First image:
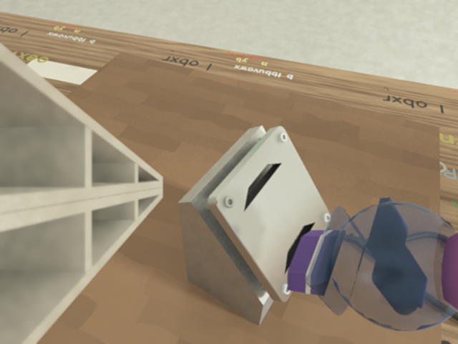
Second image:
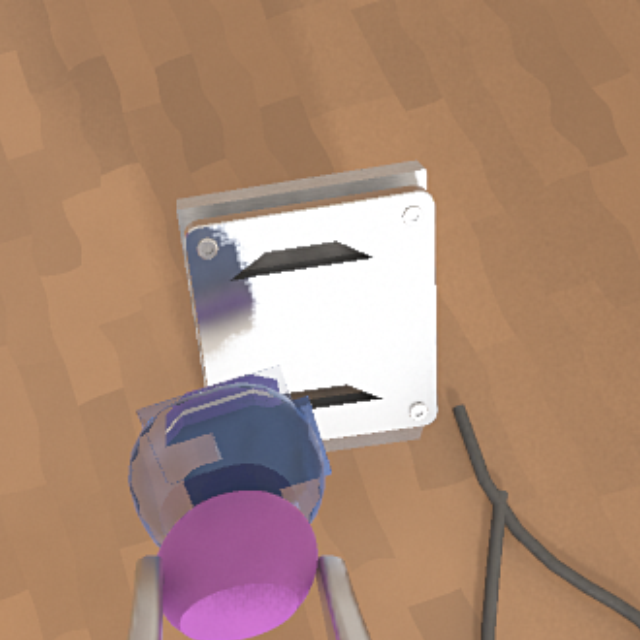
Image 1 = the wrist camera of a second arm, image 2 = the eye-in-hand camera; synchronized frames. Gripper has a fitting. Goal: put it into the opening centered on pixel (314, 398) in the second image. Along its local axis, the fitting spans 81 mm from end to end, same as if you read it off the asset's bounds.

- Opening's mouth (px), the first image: (298,242)
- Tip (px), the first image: (296,255)
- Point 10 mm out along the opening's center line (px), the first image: (315,243)
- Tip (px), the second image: (218,389)
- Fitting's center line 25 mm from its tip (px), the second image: (223,441)
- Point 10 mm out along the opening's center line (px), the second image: (320,416)
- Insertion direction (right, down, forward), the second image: [0.00, -0.52, 0.85]
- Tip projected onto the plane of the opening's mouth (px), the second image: (214,351)
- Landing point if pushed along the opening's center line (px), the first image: (256,252)

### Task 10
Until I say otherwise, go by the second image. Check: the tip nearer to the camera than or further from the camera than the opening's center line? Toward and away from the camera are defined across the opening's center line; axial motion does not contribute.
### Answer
Nearer

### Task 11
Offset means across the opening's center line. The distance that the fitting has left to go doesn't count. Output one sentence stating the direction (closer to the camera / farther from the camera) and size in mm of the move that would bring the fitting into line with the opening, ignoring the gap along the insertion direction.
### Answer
Move it 19.3 mm farther from the camera.

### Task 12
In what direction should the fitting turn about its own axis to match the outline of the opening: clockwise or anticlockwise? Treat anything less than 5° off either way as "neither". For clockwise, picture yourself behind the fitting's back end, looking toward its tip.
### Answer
Clockwise

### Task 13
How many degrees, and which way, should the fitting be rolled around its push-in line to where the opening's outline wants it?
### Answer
10° clockwise.

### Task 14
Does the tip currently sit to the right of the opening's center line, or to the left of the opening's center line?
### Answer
Left

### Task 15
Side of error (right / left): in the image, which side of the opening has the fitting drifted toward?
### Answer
Left
